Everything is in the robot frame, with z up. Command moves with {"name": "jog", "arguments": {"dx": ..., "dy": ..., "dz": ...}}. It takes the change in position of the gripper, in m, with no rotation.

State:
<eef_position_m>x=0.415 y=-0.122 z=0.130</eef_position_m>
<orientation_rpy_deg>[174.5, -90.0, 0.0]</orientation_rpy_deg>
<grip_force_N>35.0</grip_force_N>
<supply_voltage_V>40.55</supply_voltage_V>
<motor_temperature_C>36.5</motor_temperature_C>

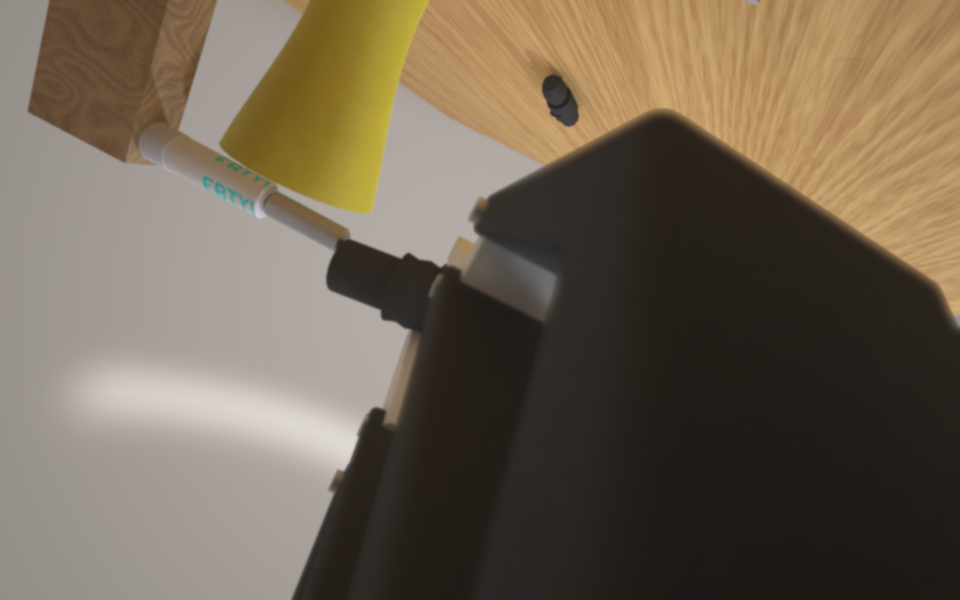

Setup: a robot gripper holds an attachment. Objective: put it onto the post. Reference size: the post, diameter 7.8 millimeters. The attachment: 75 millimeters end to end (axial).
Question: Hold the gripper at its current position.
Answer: {"name": "jog", "arguments": {"dx": 0.000, "dy": 0.000, "dz": 0.000}}
